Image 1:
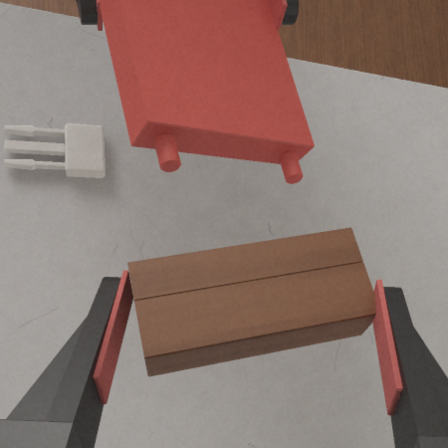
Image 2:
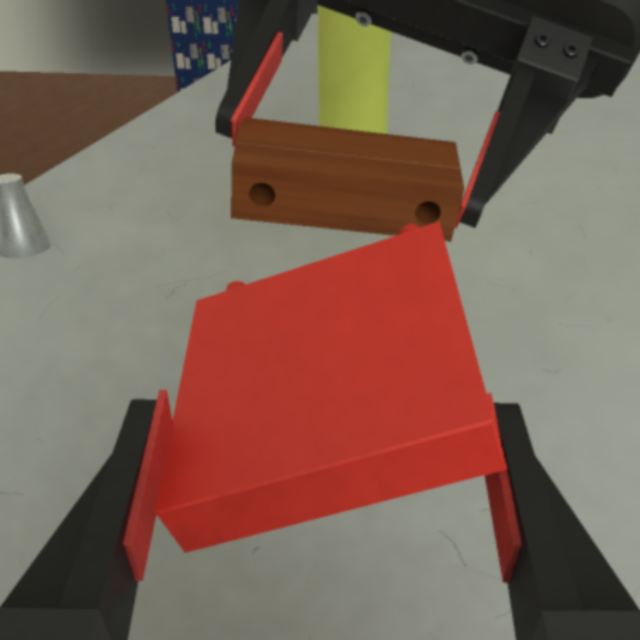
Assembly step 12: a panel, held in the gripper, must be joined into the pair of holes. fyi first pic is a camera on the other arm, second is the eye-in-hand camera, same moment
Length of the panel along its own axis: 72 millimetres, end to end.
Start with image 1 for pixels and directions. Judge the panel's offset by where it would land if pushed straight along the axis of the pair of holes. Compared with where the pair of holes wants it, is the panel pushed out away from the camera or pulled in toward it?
Pushed out

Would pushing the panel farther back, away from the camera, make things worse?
Yes

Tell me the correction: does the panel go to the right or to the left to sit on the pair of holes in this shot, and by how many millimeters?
To the left, 5 millimeters

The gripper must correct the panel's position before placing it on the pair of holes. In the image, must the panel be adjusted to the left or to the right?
To the left

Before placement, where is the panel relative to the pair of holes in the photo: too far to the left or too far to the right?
It's too far to the right.

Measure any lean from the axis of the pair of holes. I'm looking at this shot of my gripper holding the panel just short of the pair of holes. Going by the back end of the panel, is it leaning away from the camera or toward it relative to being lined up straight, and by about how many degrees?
Toward the camera, 6°

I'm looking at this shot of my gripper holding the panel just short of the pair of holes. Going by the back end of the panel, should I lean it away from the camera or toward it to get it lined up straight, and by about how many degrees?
Away from the camera, 6°
